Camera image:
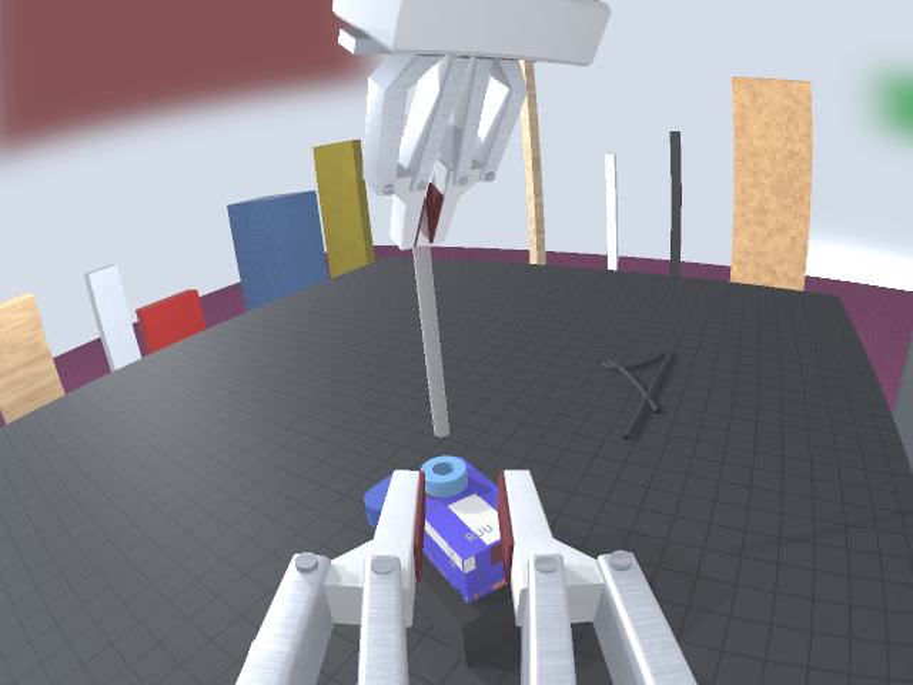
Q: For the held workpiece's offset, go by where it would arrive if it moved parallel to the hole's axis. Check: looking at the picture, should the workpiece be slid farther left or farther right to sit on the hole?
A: Farther left
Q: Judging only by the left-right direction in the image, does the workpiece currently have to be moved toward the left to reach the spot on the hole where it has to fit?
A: Yes
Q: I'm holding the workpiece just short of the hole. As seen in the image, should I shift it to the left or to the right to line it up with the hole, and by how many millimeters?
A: To the left, 1.4 mm
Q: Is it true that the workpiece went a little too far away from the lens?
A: No
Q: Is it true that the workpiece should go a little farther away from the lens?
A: Yes
